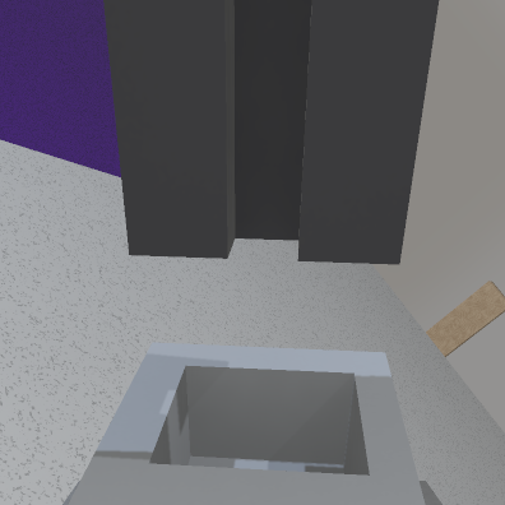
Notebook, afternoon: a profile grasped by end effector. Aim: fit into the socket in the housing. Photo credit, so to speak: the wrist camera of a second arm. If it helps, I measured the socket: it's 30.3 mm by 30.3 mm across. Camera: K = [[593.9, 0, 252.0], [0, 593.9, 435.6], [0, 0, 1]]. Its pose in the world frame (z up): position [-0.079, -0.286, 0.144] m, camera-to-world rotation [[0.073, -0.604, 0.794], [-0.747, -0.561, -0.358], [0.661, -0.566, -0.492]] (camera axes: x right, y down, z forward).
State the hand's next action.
It's lined up and straight, so guide it straight in.
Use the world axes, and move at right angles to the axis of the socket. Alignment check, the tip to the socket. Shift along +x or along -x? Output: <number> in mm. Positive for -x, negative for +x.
0
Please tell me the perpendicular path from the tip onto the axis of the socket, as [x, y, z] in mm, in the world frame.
[0.0, 0.0, 0.0]
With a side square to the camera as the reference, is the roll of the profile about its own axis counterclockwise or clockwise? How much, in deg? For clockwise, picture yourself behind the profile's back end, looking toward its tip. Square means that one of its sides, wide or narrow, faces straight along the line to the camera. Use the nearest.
2° clockwise
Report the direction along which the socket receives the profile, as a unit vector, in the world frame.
[-0.07, -0.66, -0.75]
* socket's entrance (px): [264, 412]
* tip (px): [269, 226]
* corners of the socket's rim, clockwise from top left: [185, 365], [354, 373], [369, 475], [148, 463]
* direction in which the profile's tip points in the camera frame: [-0.01, 0.84, 0.55]
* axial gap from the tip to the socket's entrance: 29 mm
